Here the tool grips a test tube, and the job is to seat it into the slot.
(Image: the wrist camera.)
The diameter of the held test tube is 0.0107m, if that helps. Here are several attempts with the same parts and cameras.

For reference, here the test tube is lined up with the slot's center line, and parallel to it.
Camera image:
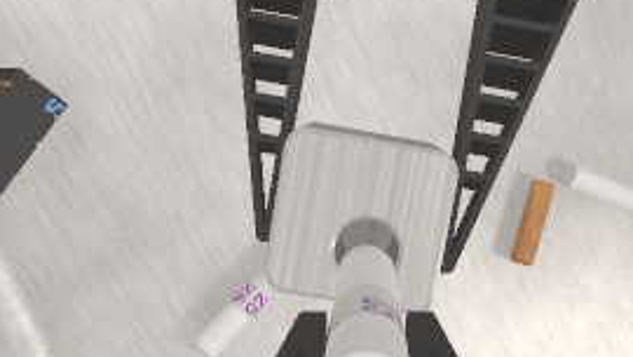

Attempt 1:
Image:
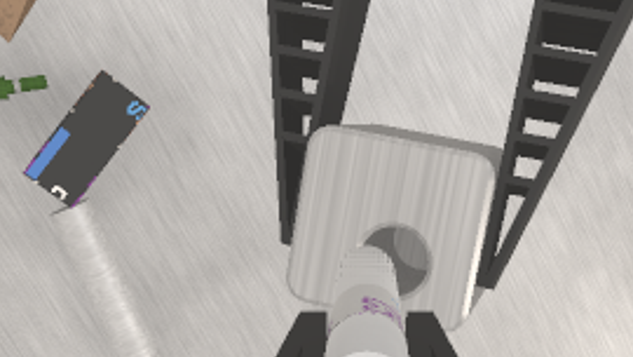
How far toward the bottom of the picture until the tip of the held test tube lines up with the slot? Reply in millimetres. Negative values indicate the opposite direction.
-1
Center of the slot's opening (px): (392, 262)

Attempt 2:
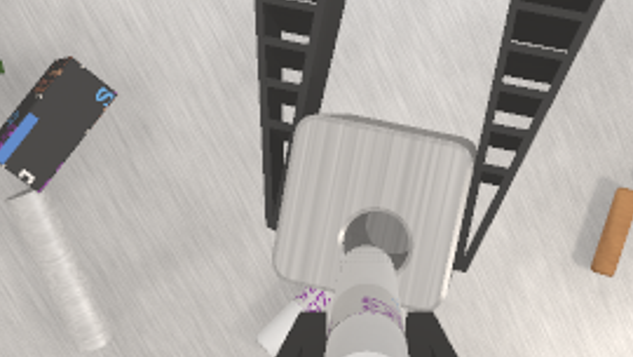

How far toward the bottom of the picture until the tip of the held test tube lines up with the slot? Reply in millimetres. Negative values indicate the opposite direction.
-3
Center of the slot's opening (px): (375, 245)
